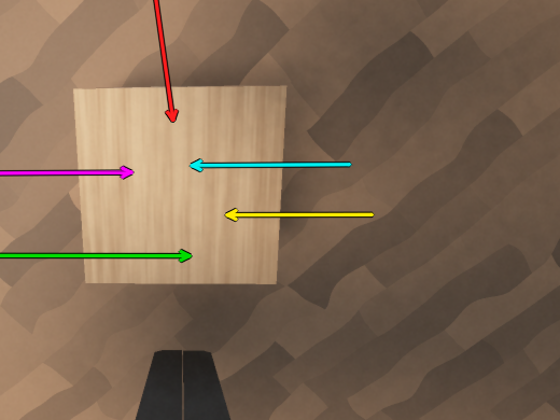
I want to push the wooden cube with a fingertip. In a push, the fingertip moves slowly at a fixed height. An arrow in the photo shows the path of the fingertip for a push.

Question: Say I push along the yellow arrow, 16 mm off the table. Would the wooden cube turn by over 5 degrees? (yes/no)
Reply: yes
